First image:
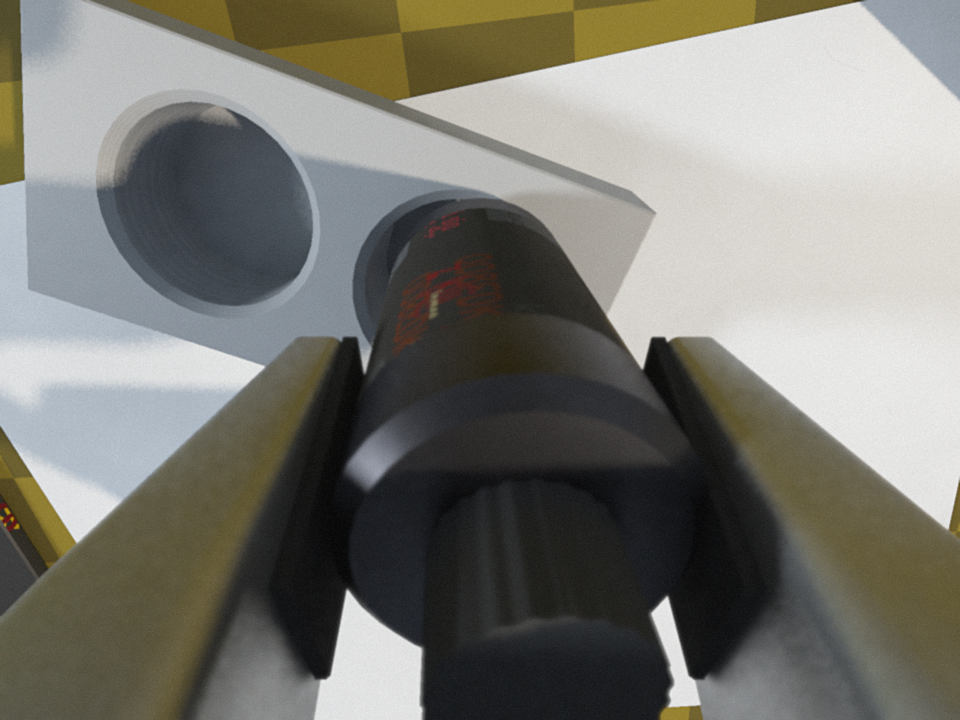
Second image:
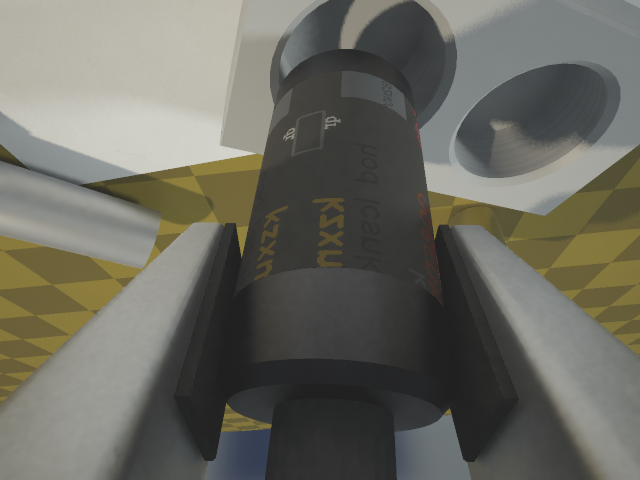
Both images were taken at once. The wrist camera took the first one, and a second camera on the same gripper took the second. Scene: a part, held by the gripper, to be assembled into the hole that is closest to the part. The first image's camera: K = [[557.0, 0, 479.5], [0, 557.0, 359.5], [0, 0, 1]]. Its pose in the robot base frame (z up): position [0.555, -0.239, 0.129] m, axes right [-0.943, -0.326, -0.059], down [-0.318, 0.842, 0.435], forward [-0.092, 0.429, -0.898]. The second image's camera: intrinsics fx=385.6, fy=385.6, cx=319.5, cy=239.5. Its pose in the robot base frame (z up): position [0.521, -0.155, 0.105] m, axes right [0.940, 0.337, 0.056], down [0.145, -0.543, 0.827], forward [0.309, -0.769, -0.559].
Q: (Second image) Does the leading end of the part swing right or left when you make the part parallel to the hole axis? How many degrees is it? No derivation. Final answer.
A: Left, 6°

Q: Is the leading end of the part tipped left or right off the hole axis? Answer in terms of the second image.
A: Right
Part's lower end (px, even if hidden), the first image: (479, 283)

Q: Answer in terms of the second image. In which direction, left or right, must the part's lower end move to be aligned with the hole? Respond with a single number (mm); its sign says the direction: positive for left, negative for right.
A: -5.2

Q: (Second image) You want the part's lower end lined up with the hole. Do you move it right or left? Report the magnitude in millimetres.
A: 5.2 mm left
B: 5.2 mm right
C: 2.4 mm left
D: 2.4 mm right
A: B
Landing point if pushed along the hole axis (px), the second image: (342, 102)
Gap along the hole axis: 3.5 mm
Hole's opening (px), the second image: (362, 84)
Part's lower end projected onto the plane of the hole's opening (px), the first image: (480, 277)
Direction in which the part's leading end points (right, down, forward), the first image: [-0.06, -0.46, 0.89]

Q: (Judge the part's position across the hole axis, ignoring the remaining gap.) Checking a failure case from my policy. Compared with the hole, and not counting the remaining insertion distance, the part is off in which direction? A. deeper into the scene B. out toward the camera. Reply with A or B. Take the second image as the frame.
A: A

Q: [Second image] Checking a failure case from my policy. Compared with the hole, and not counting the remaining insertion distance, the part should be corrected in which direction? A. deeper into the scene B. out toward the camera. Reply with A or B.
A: B
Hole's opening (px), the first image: (458, 300)

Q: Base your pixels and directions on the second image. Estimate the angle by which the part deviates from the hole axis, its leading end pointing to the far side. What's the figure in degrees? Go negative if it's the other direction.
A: 3

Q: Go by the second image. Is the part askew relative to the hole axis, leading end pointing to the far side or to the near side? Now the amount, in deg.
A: Far side, 3°
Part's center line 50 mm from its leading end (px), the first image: (504, 439)
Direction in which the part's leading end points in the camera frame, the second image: [0.06, -0.81, 0.58]
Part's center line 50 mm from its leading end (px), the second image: (337, 304)
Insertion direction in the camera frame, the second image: [-0.06, -0.83, 0.56]
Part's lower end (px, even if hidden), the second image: (344, 112)
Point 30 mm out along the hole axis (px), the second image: (381, 180)

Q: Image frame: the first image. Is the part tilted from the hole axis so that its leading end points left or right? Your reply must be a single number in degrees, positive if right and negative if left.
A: -7

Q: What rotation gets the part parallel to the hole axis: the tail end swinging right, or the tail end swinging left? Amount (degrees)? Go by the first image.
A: Left, 7°
